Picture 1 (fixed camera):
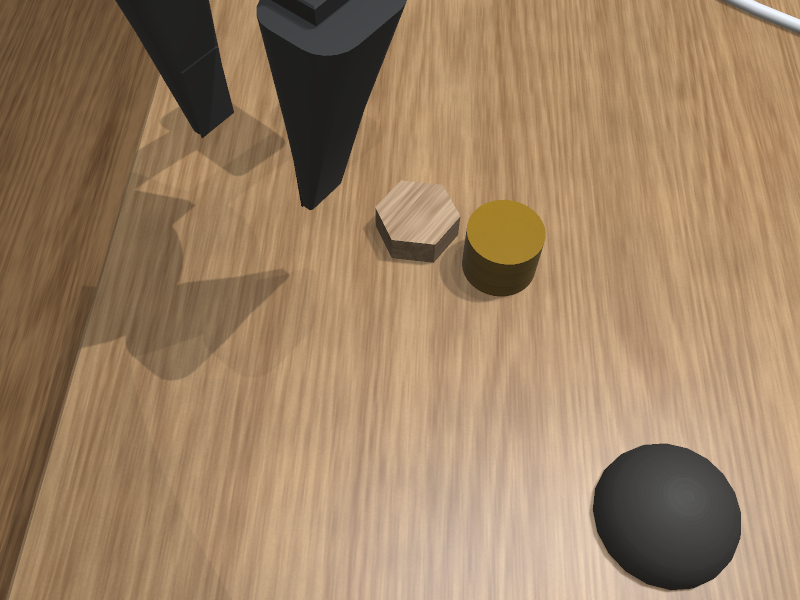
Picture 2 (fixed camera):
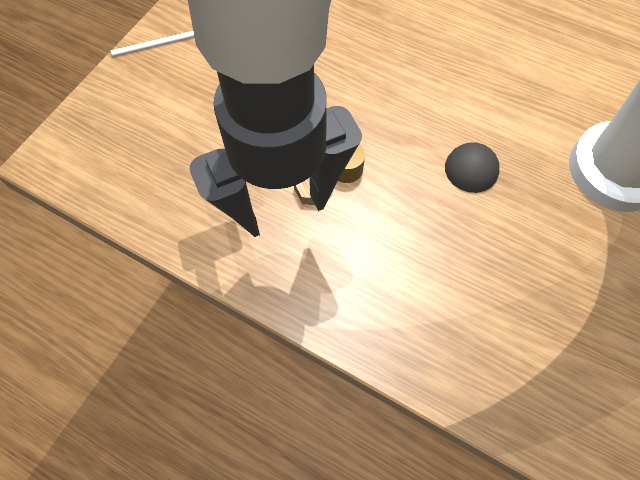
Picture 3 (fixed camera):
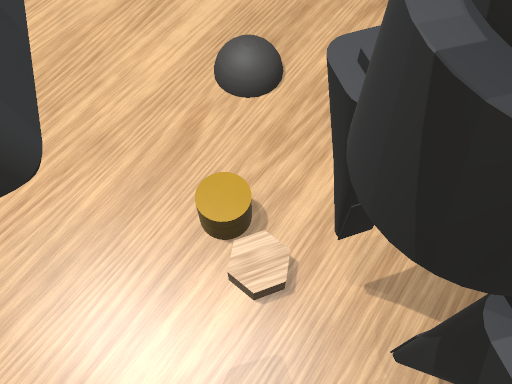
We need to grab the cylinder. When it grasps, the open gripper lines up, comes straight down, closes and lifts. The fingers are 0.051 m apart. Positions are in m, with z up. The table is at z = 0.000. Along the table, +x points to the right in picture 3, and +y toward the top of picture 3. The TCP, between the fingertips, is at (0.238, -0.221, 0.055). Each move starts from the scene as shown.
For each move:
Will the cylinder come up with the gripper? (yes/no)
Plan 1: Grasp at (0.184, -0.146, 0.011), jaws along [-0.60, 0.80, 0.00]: no
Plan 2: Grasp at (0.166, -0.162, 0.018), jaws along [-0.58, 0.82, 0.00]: yes
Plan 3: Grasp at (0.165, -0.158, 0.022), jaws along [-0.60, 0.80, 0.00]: yes
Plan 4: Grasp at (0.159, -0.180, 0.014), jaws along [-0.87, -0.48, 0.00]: no
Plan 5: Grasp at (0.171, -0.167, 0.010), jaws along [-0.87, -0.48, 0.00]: yes
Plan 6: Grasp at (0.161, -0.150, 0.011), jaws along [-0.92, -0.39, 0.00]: yes
